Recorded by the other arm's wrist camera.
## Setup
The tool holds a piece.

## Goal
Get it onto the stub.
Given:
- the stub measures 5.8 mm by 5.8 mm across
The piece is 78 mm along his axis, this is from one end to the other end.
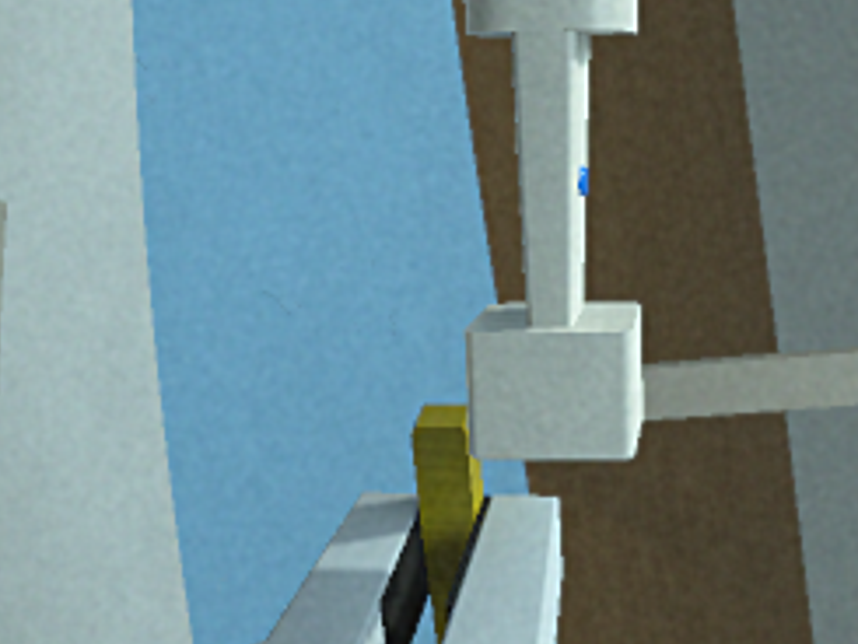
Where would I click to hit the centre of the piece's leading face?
[559, 439]

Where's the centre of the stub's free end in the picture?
[443, 415]

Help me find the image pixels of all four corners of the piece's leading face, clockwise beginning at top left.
[493, 419], [642, 419], [633, 461], [467, 460]

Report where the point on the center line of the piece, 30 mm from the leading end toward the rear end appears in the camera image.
[553, 114]

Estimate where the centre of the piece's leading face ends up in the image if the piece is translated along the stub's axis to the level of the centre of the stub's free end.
[561, 476]

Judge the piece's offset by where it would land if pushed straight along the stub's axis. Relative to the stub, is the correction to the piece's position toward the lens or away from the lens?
Away from the lens

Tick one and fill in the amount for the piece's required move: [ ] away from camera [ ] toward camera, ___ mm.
Away from camera, 14 mm

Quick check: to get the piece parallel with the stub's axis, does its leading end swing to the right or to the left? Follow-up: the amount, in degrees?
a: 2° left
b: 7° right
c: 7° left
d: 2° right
d

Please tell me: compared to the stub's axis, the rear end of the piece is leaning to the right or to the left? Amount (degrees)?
Right, 2°

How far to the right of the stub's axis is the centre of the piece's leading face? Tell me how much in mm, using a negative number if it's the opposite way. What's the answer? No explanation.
11

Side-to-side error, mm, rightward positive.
11 mm

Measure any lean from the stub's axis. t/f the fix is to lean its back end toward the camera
true

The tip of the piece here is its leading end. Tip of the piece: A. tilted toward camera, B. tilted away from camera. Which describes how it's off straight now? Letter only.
A

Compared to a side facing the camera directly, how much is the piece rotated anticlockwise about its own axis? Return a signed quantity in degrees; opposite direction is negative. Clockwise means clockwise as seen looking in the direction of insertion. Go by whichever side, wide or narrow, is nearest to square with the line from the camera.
-7

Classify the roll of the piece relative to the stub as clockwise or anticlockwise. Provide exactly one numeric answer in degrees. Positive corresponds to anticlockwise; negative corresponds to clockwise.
1
